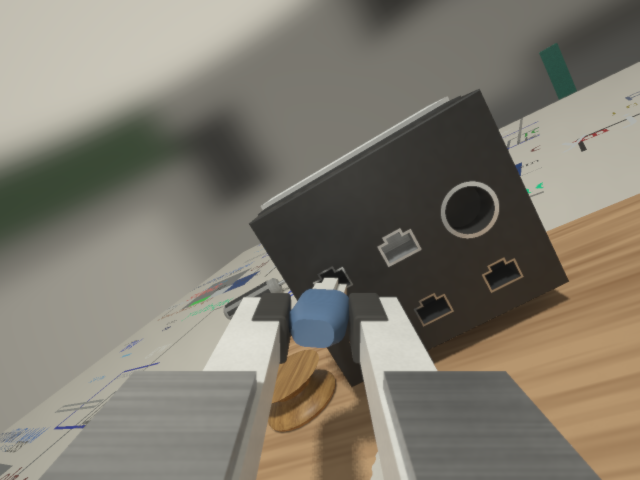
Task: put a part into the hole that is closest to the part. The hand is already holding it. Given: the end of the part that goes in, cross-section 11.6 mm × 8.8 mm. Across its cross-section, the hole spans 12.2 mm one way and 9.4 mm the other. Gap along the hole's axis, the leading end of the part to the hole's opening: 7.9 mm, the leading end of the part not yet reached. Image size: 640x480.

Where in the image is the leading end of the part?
[331, 291]
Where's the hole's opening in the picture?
[333, 283]
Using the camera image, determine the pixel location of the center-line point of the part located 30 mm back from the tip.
[317, 322]
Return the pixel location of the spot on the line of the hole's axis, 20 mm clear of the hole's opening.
[332, 303]
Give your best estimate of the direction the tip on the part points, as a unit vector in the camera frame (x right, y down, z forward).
[0.17, -0.18, 0.97]
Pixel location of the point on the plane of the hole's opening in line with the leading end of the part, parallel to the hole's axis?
[331, 284]
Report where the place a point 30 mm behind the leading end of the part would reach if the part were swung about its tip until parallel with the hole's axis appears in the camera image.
[330, 327]
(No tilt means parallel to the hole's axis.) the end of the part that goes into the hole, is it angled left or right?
right
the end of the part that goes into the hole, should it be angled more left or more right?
left
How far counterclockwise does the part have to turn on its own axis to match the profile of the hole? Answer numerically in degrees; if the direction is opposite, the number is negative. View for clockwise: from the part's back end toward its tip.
30
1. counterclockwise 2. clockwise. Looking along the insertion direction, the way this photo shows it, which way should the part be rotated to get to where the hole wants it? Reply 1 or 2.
1
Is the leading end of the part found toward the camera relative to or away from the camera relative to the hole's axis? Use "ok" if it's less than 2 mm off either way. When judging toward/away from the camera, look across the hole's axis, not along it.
ok
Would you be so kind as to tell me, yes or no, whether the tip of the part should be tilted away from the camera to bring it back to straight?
No
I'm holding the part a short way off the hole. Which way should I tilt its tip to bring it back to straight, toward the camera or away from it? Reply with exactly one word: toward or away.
toward
